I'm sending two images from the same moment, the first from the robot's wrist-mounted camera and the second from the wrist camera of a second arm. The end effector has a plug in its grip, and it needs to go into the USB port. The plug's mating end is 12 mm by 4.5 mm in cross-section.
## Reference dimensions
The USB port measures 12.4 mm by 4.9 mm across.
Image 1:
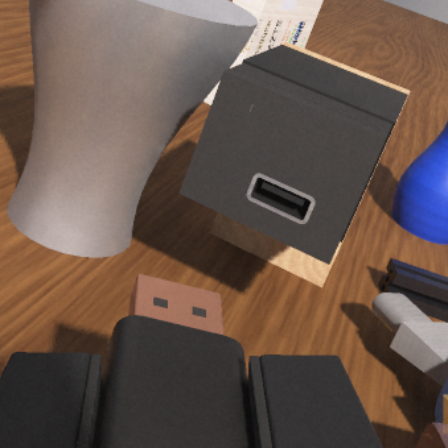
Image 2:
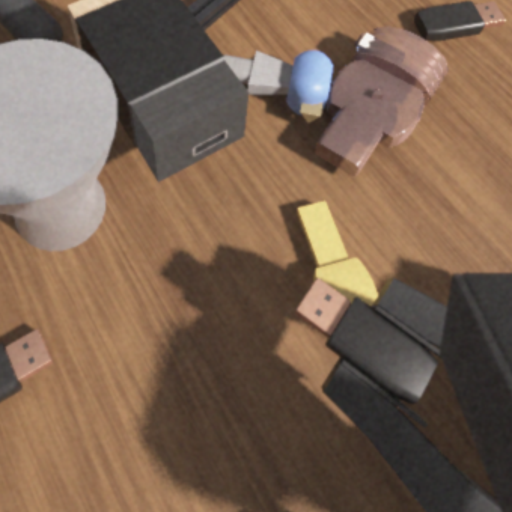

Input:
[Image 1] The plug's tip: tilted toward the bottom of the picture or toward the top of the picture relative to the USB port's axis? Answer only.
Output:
Up
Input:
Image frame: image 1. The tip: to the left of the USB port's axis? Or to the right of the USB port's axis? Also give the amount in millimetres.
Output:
Left, 1.5 mm
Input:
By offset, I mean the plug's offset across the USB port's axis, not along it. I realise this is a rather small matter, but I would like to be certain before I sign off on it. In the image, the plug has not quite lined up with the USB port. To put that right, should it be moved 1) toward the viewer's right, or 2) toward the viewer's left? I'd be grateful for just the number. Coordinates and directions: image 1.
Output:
1
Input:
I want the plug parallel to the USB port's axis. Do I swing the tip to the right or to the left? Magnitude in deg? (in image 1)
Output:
Right, 20 deg
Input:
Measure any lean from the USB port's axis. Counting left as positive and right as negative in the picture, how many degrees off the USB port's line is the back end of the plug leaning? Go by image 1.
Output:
-20°
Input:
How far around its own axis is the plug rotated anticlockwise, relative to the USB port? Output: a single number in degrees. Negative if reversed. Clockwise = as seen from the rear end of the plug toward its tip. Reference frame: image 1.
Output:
2
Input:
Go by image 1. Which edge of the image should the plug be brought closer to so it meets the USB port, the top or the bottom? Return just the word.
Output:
bottom
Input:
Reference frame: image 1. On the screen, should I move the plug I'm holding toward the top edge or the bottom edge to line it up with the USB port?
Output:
bottom
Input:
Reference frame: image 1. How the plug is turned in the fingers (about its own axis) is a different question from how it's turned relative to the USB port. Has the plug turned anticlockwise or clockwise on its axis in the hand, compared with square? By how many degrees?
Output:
Clockwise, 16 deg
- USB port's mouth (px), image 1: (280, 198)
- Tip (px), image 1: (175, 295)
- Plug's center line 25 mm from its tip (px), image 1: (174, 430)
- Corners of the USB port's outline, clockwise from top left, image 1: (257, 176), (311, 200), (303, 221), (249, 196)
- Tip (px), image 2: (306, 294)
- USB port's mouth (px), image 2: (210, 143)
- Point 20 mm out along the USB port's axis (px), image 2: (240, 188)
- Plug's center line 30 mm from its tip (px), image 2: (393, 359)
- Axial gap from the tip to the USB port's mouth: 60.1 mm
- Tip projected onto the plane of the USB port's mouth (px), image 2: (204, 143)
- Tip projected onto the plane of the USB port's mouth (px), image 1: (273, 185)
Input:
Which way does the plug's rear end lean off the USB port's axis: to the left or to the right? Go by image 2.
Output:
Right
